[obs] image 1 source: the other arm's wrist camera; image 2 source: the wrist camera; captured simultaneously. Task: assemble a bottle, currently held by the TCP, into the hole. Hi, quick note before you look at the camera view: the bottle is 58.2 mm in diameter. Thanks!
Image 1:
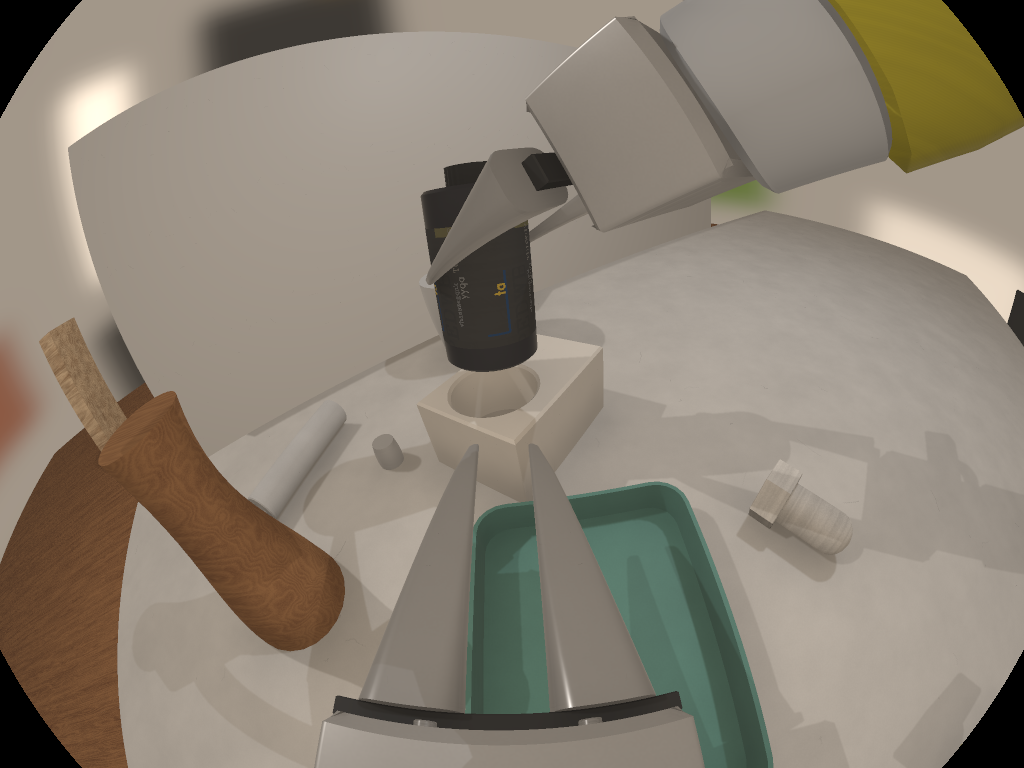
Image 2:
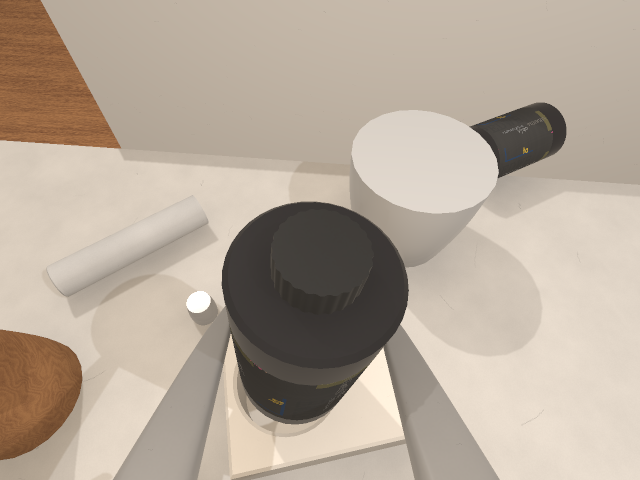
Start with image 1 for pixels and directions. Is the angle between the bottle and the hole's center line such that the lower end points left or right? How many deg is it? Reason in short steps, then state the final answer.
Lower end at [492, 351]
50 mm back along its center line: [482, 275]
If it were straight, that would be at [477, 278]
The difference has a component of 6.1 px right
At about 1.71 px/mm, that's 6.1 / 1.71 = 3.6 mm
Its back end leans asin(3.6 / 50) = 4° that way, so its lower end points left
=> 4° left
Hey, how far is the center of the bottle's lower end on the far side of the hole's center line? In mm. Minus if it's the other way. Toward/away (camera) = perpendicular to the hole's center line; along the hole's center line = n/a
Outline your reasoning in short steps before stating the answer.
Image 1: lower end at [492, 351], hole at [493, 387]
Image 2: lower end at [295, 365], hole at [287, 376]
Let g be the gap along the axis, d the offset away from image 1's camera, and s the offset to the right in image 1
s ≈ 4.5 mm
In image 1 it looks 22.3 mm out along the axis: 0.83 g + 0.55 d - 0.01 s = 22.3
In image 2 it looks 5.4 mm across the axis (right is positive): 0.72 d + 0.69 s = 5.4
Solving: g = 24.8 mm, d = 3.2 mm
=> +3.2
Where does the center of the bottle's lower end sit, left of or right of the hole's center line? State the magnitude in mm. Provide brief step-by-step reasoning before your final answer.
Lower end at [492, 351], hole at [493, 387]
Gap along the axis ≈ 24.7 mm
Pushed straight in, it lands at [499, 383]
Its miss has a component of 6.7 px right
Scale that way ≈ 1.48 px/mm
Offset = 6.7 / 1.48 = 4.5 mm
=> 4.5 mm right
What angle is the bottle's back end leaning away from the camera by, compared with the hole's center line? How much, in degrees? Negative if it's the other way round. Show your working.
If it were straight, the bottle would be seen about 62° from end-on
It's seen about 65° from end-on
Its back end leans 65 - 62 = 3° away from the camera, so its lower end points towards the camera
=> +3
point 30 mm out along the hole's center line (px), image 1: [484, 348]
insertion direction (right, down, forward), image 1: [0.15, 0.82, 0.56]
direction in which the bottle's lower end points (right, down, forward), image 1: [0.09, 0.86, 0.50]
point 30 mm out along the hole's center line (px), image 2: [284, 362]
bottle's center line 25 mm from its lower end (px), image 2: [298, 350]
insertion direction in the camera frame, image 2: [-0.02, 0.56, 0.83]
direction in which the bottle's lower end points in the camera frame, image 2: [-0.11, 0.56, 0.82]
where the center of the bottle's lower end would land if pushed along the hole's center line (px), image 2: [296, 376]
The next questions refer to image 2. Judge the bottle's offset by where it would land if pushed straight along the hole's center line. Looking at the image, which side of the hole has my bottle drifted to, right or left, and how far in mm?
Right, 5.5 mm
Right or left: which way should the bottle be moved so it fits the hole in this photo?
left
